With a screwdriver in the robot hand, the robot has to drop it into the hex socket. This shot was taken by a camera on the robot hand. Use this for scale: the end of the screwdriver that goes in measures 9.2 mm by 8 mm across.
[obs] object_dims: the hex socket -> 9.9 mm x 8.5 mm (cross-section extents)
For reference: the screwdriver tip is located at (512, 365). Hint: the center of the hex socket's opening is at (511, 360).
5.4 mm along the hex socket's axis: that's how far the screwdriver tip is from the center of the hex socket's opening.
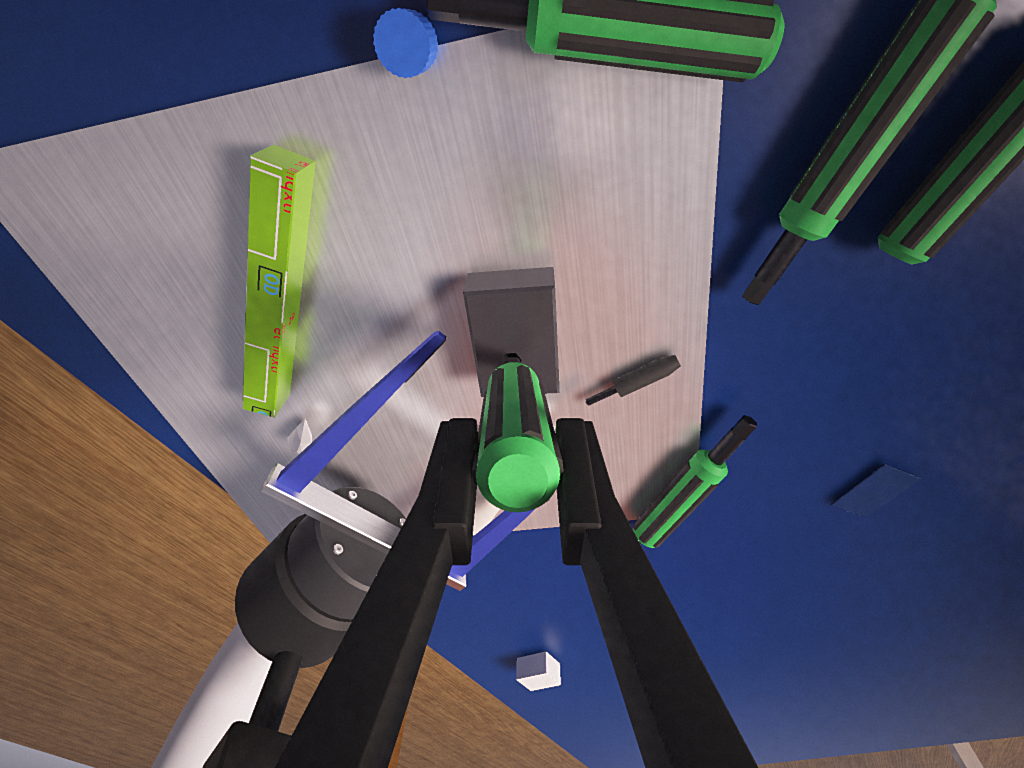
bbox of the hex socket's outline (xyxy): [501, 352, 521, 368]
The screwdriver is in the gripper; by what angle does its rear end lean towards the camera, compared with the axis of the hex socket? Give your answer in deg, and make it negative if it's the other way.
21.0
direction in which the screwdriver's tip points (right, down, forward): [-0.02, -0.29, 0.96]
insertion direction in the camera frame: [0.03, -0.61, 0.79]
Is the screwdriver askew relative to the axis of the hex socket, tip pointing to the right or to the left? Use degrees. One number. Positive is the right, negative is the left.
-1.4
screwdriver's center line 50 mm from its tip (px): (514, 400)
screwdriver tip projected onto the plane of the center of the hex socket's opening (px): (513, 359)
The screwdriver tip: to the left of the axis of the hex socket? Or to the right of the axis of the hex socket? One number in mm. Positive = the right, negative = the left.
0.8
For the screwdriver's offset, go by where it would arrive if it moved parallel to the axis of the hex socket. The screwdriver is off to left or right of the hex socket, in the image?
Right
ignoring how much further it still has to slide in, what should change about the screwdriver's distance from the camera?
make it farther
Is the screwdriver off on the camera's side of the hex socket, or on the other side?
the camera's side
